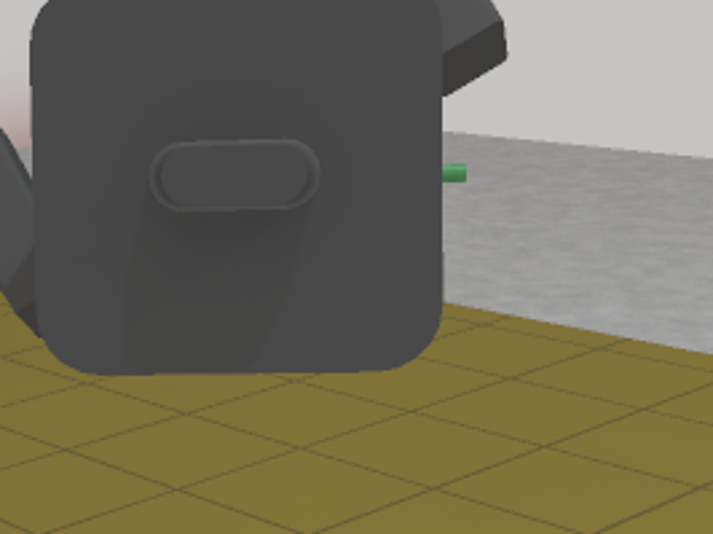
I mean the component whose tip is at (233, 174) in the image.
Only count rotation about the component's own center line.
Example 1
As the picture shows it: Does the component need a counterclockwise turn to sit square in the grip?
Yes
